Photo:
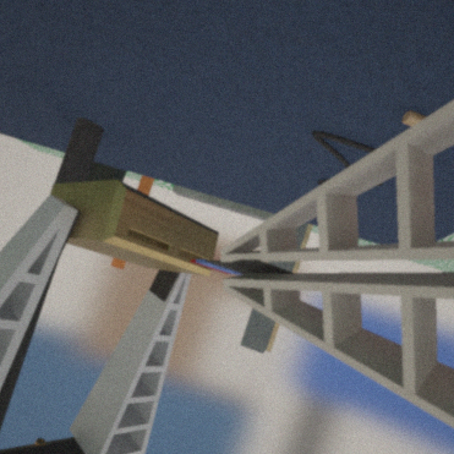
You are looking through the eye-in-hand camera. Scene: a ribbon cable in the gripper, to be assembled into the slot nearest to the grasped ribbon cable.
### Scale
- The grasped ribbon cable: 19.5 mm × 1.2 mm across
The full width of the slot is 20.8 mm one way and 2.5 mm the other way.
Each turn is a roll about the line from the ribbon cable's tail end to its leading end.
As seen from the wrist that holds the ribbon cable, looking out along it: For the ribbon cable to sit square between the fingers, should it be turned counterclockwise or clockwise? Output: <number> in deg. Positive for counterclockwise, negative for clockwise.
21

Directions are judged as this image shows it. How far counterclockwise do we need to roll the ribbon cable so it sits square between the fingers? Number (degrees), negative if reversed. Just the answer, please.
21

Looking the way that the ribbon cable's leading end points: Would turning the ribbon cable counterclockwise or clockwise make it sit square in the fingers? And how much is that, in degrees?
Counterclockwise, 21°

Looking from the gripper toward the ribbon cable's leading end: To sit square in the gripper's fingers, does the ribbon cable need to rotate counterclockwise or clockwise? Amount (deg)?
Counterclockwise, 21°
